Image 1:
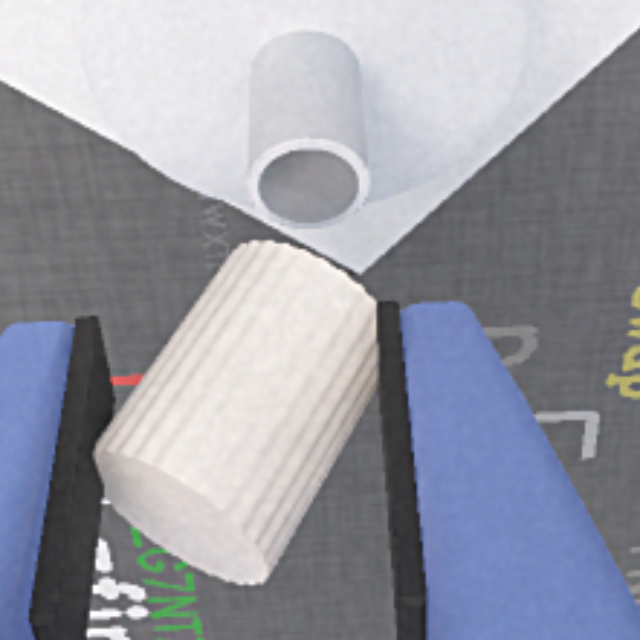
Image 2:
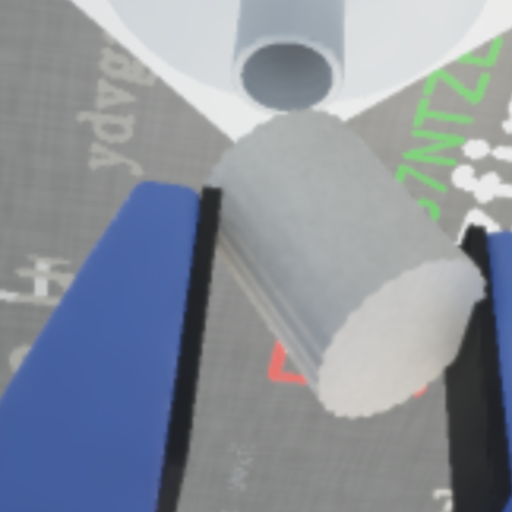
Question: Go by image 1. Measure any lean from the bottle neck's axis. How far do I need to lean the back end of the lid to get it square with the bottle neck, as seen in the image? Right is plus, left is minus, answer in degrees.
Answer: 31°

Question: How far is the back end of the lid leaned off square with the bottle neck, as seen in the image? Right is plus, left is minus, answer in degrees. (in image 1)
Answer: -31°

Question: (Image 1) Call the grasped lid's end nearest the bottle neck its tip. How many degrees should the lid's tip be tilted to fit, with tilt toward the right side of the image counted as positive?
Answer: -31°

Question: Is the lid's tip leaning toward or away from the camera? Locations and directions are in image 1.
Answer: It's leaning toward the camera.
